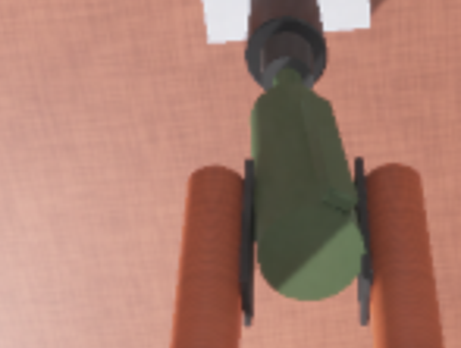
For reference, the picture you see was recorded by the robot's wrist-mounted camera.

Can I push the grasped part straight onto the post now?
No. Swing the grasped part's tail end 2° left, pivoting on its leading end. Then push it straight on.
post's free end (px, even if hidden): (288, 100)
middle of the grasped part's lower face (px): (289, 119)
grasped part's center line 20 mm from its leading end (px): (297, 167)
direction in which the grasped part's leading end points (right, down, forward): [-0.07, -0.39, 0.92]
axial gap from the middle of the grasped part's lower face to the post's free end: 9.4 mm
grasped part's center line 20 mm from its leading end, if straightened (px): (291, 168)
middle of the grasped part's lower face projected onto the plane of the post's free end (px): (288, 100)
